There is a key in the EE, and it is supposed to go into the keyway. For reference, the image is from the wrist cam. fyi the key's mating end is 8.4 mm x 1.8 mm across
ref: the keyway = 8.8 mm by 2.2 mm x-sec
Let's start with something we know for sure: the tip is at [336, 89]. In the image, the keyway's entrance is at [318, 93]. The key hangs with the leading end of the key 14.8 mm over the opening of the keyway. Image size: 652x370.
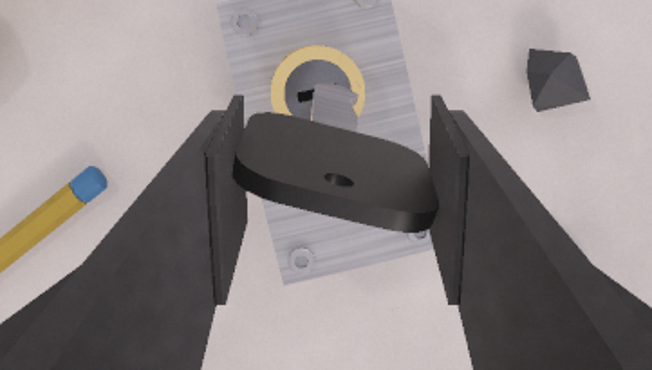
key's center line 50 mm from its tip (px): [336, 190]
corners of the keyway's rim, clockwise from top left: [296, 92], [337, 83], [339, 93], [298, 103]
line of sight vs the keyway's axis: 5°
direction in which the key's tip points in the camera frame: [0.00, -0.15, 0.99]
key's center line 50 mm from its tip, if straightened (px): [366, 117]
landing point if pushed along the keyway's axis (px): [331, 84]

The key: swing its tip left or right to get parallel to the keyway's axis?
left

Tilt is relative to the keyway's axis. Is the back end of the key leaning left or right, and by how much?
Left, 4°

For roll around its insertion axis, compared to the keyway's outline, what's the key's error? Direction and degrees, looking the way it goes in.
Clockwise 28°

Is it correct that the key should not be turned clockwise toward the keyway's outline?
Yes

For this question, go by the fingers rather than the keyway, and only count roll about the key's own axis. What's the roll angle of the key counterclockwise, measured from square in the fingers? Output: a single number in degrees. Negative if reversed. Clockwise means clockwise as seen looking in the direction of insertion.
-15

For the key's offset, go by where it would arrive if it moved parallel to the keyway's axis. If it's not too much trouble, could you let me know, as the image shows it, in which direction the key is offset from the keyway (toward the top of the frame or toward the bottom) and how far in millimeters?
Toward the top of the frame, 1.8 mm

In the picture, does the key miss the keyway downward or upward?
It misses upward in the picture.

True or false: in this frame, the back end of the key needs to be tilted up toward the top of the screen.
True

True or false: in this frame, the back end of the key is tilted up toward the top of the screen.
False

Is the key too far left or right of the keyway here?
right

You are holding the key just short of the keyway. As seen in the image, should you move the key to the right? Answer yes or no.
No
